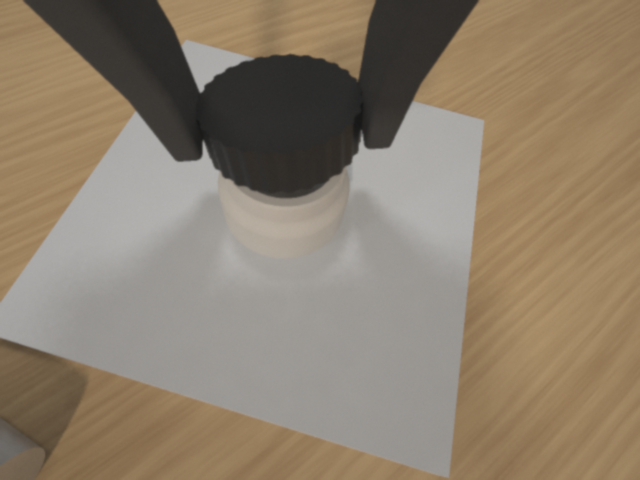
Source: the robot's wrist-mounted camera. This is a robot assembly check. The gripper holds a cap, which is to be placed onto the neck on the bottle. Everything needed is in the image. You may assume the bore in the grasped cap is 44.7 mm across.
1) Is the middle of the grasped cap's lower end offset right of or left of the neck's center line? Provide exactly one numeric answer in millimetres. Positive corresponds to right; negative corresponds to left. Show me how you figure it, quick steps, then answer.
Lower end at [284, 137], neck at [285, 155]
Gap along the axis ≈ 9.1 mm
Pushed straight on, it lands at [284, 155]
Its miss has a component of 0.8 px left
Scale that way ≈ 2.88 px/mm
Offset = 0.8 / 2.88 = 0.3 mm
So: -0.3
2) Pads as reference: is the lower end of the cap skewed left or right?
right
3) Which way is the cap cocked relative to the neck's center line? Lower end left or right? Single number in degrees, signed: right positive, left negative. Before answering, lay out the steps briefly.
Lower end at [284, 137]
10 mm back along its center line: [281, 111]
If it were straight, that would be at [284, 115]
The difference has a component of 3.9 px left
At about 3.29 px/mm, that's 3.9 / 3.29 = 1.2 mm
Its rear end leans asin(1.2 / 10) = 7° that way, so its lower end points right
So: 7
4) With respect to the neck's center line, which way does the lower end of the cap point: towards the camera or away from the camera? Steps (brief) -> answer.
If it were straight, the cap would be seen about 42° from end-on
It's seen about 52° from end-on
Its rear end leans 52 - 42 = 10° away from the camera, so its lower end points towards the camera
So: towards
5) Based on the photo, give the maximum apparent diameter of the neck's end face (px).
122 px
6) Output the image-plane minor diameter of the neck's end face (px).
95 px
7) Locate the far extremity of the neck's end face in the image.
[285, 110]
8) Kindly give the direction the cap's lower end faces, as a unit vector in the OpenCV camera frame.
[0.04, 0.59, 0.81]
